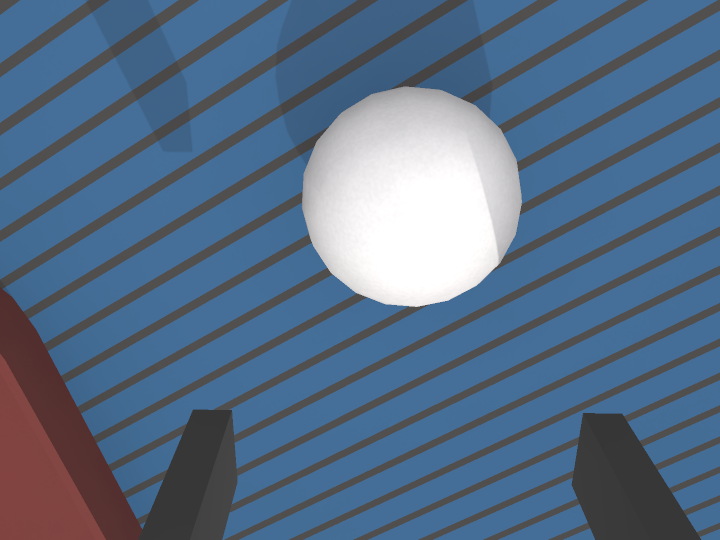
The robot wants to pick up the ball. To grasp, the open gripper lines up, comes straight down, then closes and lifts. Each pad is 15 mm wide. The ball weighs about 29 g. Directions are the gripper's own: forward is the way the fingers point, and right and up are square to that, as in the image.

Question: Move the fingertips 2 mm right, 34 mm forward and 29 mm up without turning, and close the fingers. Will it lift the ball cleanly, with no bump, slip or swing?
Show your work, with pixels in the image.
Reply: Open fingertips: [265, 225] and [551, 228]
Their height above the table: 25 mm
Way in: clear.
The fingers overlap it by 20 mm from their tips.
Width at the pads: 43 mm
Once gripped, the pads press on it about 10° from head-on.
Weight: about 29 g
Center of mass: [410, 198], 6 mm horizontally from the middle of where it's gripped
The pads can hold that.
Answer: Yes

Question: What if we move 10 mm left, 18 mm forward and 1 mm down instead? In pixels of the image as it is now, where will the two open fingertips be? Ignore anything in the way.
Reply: [202, 390] and [497, 393]
